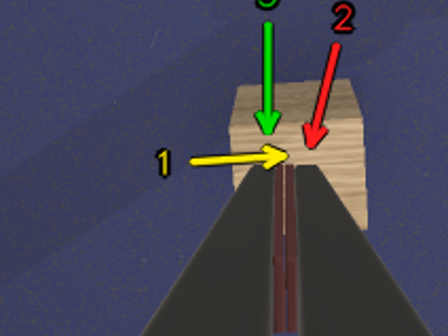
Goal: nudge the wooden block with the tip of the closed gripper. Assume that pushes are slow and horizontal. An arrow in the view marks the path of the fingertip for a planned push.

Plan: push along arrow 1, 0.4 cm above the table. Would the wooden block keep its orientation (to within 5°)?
No
